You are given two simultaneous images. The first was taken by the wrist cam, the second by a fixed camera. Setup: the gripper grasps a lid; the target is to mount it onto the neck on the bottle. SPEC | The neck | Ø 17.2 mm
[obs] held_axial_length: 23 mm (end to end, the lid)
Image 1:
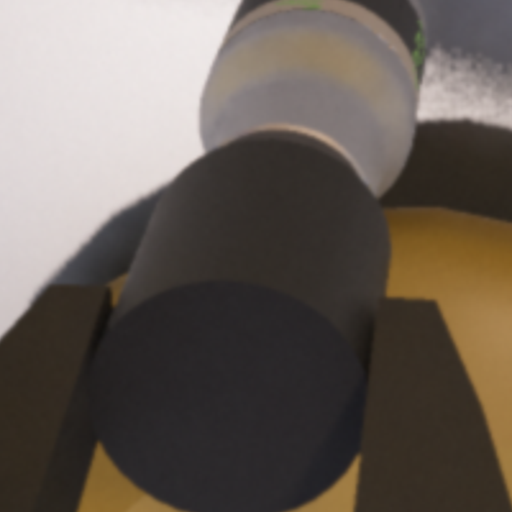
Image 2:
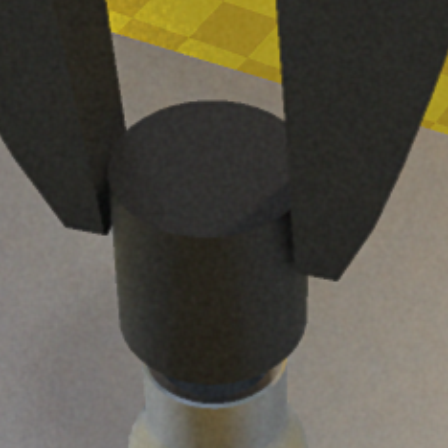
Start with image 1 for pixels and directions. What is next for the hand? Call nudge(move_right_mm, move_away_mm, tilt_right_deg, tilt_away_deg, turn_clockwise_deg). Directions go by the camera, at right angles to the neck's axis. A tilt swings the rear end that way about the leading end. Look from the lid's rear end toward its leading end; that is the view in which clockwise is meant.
nudge(-0.1, -0.2, 0, 0, 0)
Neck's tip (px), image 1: x=281, y=208
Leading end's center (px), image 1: x=271, y=245
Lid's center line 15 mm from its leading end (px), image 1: x=245, y=341
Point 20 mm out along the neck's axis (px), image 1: x=247, y=328
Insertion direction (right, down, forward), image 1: [0.01, -0.31, 0.95]
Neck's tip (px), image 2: x=214, y=351
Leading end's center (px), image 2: x=212, y=315
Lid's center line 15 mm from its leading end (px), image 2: x=210, y=222
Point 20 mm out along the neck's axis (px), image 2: x=210, y=229
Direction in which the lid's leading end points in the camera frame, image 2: [0.07, 0.70, 0.71]
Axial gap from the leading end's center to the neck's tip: 6.4 mm
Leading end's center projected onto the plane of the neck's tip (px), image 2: x=214, y=352
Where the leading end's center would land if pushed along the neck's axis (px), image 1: x=281, y=210
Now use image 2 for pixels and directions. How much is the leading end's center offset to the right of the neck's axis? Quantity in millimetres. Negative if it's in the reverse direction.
-0.1
